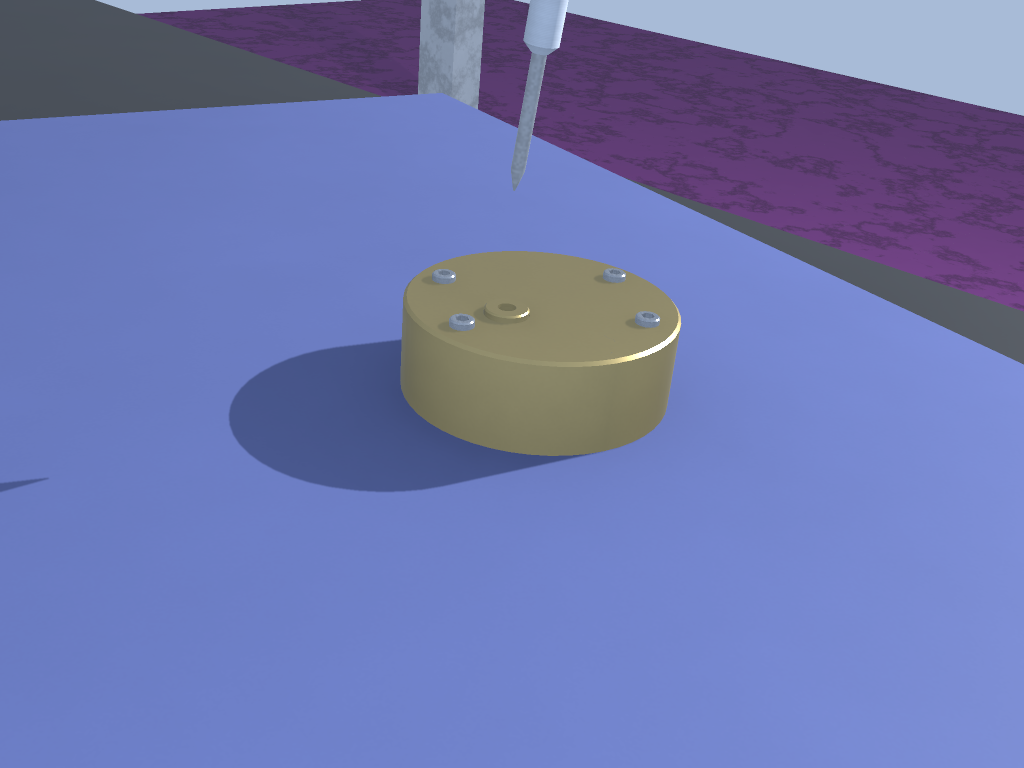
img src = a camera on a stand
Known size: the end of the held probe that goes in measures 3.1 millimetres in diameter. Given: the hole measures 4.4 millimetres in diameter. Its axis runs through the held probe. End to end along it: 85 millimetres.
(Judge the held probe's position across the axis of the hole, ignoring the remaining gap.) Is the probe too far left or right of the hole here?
left
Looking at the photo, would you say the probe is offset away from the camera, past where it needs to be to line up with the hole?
No
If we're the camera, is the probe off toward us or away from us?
toward us
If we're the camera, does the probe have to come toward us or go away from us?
away from us
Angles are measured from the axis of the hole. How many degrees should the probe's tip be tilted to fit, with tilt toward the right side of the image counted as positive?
5°
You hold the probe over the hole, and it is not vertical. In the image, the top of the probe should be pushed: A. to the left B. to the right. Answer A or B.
A
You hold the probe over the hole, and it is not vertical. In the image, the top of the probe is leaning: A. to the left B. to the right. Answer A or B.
B
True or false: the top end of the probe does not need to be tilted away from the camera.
False
